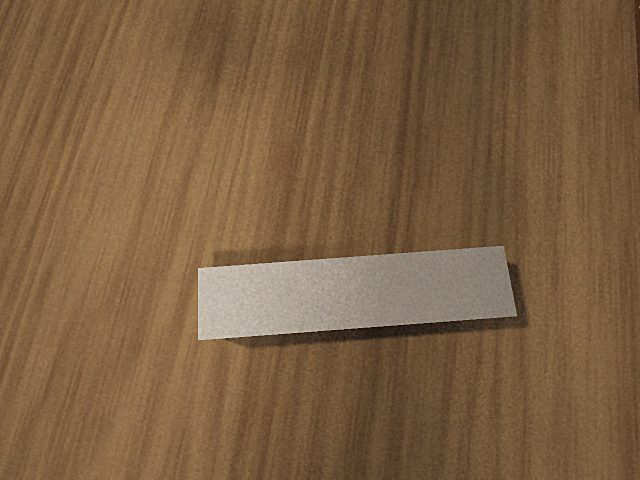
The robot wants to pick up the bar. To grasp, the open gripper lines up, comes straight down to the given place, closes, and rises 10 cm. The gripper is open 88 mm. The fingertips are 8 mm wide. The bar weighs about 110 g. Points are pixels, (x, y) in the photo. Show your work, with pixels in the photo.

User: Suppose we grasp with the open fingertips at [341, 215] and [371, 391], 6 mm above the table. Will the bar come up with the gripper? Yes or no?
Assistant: Way in: clear.
The fingers overlap it by 22 mm from their tips.
Width at the pads: 32 mm
Once gripped, the pads press on it head-on.
Weight: about 110 g
Center of mass: [352, 294], 2 mm horizontally from the middle of where it's gripped
The pads can hold that.
Answer: Yes
